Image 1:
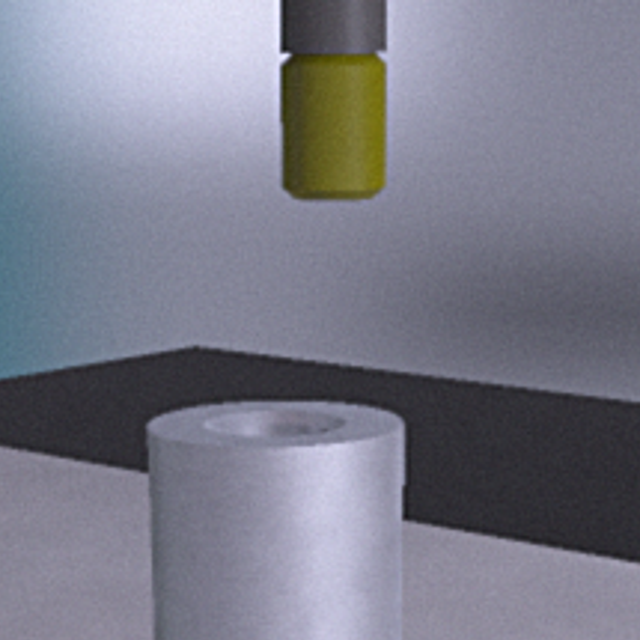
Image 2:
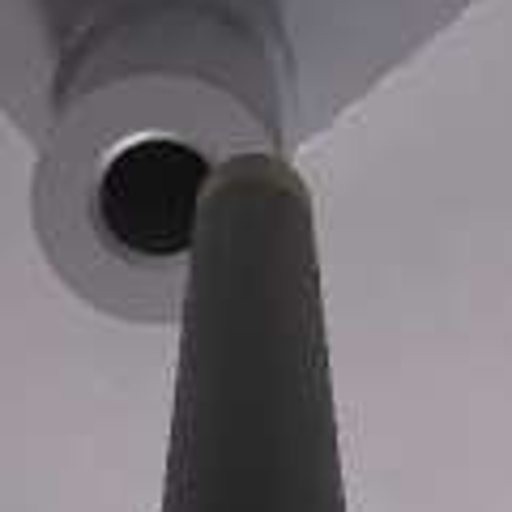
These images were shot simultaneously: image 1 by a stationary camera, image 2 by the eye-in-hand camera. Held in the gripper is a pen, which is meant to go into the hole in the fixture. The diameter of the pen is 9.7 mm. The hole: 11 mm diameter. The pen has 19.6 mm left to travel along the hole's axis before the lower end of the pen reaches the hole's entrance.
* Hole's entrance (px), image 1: (275, 423)
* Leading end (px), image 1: (333, 197)
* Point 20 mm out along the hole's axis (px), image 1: (272, 201)
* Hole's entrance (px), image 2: (158, 200)
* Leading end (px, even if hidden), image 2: (253, 208)
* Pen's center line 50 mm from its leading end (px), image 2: (253, 378)
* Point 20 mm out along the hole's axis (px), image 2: (149, 251)
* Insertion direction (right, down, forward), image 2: [0.00, -0.15, 0.99]
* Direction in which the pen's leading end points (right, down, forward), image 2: [0.00, -0.15, 0.99]
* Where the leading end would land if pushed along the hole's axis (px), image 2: (253, 162)
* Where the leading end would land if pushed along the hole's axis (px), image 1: (334, 408)

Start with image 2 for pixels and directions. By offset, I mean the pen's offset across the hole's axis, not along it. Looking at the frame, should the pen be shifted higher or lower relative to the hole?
Lower

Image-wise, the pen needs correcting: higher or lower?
Lower

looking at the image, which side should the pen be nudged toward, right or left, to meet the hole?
left

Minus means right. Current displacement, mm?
-8.7 mm

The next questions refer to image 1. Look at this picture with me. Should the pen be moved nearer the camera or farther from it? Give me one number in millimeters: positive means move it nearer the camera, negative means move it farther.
+7.5 mm

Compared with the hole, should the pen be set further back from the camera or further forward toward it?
Further forward
